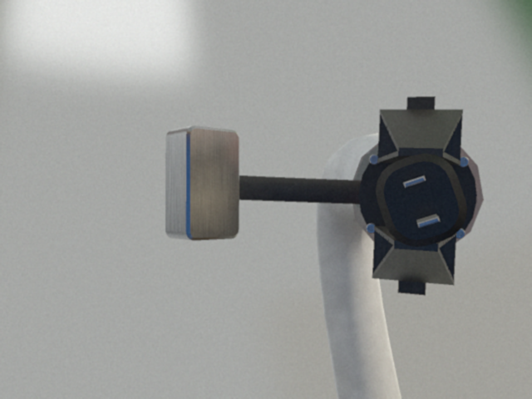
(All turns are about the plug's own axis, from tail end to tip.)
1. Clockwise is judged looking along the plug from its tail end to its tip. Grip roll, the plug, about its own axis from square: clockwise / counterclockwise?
clockwise
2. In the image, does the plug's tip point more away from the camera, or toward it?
toward
